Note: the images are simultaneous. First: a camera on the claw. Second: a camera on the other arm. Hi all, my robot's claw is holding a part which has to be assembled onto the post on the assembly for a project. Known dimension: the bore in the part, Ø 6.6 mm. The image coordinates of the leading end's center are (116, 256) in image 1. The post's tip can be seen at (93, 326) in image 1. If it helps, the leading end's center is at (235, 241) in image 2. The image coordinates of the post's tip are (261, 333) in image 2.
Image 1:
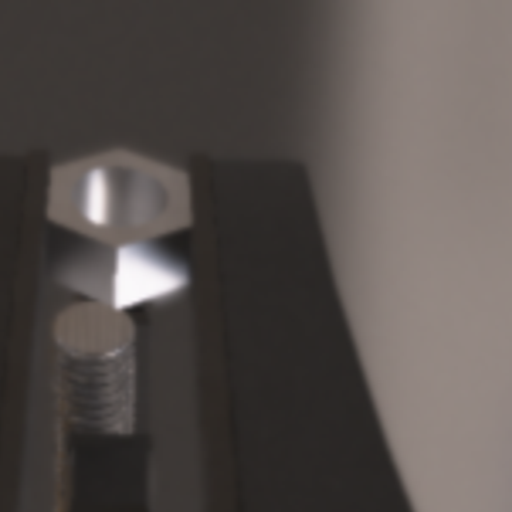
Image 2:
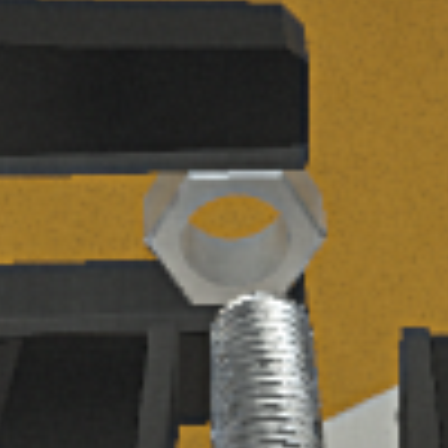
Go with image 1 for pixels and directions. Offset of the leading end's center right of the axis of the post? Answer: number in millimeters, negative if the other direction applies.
+2

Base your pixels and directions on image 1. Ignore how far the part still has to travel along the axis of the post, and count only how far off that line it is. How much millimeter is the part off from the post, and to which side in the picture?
2 mm to the right

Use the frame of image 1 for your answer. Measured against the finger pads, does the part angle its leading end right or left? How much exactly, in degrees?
left, 2°

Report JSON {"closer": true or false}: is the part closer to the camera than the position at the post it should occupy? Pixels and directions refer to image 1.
{"closer": true}

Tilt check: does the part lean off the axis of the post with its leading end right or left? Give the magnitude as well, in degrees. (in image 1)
left, 2°

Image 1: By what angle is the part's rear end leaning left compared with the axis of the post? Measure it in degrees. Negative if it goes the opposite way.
-2
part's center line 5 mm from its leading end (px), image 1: (119, 197)
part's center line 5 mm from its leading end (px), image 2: (232, 195)
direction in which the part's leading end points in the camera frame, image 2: [0.06, 0.41, -0.91]
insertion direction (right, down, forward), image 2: [0.05, 0.38, -0.92]
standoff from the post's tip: 7 mm
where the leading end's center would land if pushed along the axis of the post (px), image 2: (238, 310)
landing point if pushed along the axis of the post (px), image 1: (115, 339)
